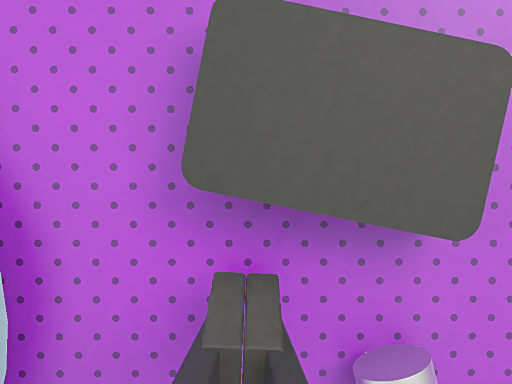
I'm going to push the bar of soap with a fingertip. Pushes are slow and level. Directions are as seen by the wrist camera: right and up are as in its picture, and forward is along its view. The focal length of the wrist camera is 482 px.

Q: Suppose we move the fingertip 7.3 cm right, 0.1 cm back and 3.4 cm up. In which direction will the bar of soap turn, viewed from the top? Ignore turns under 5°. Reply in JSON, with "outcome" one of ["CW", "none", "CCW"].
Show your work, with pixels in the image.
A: The push goes from (245, 291) to (476, 185).
In the image, it goes mostly right.
The center of mass is at (339, 122).
The push's line passes below the center of mass.
Pushing right, below the center of mass, turns it counterclockwise.
Answer: {"outcome": "CCW"}
